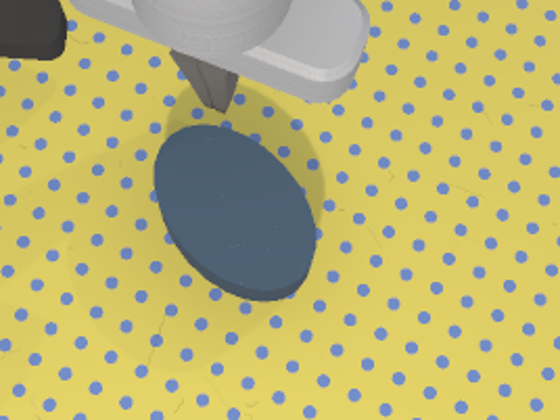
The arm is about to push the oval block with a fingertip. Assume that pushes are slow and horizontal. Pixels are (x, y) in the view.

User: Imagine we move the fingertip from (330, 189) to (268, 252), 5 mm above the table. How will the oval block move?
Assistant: It slides, and turns clockwise by about 35° (seen from above).
